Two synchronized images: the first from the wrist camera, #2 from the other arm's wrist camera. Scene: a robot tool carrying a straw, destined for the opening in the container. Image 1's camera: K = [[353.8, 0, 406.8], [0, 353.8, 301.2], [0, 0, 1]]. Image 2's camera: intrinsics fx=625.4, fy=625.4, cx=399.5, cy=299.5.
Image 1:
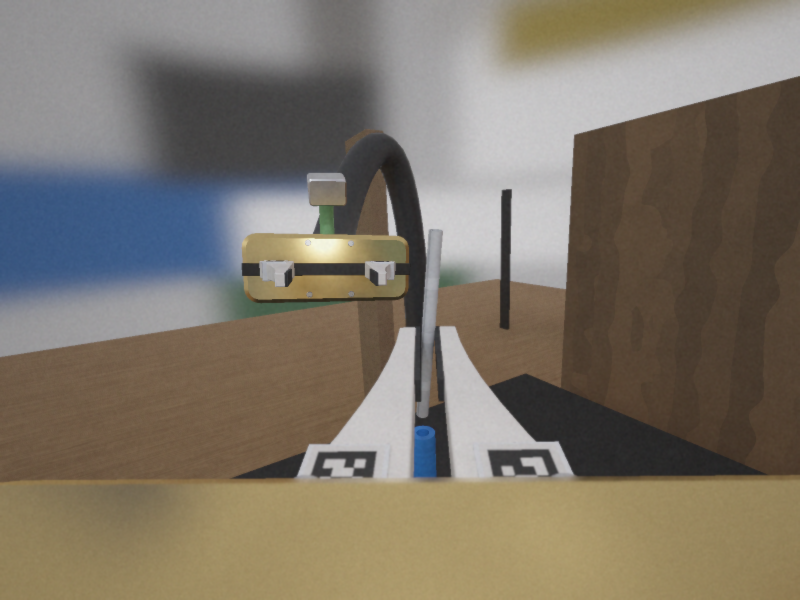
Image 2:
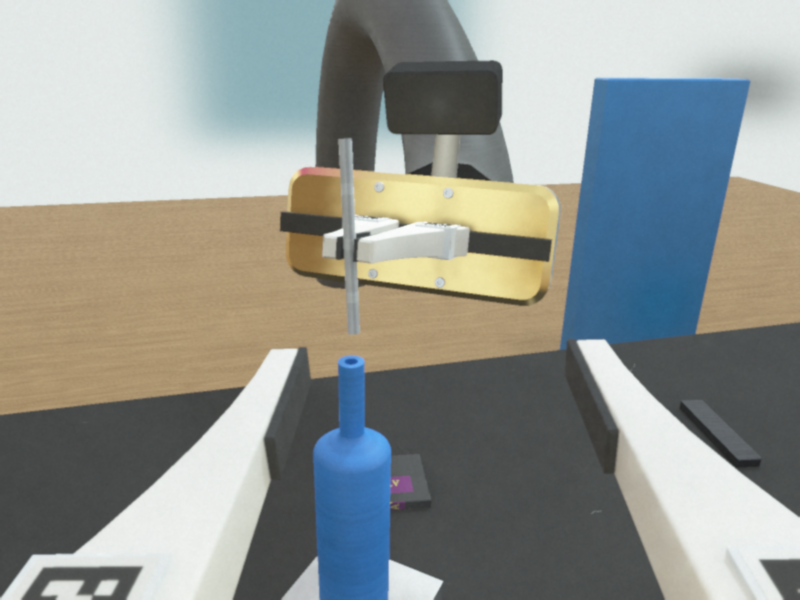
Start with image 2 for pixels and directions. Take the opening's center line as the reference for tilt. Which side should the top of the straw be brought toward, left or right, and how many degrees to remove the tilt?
Right, 2°
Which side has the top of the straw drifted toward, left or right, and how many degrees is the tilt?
Left, 2°
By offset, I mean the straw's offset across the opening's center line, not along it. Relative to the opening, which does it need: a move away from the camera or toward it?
toward
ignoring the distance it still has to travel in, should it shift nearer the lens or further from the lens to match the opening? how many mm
nearer the lens, 3.3 mm
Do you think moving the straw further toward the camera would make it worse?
No
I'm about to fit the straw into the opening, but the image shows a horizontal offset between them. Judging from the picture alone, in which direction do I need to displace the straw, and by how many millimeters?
Left, 1.1 mm.
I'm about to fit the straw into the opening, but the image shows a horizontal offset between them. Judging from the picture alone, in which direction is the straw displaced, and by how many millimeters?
Right, 1.1 mm.
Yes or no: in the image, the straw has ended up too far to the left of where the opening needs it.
No
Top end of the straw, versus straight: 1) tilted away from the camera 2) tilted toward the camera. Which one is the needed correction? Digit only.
2
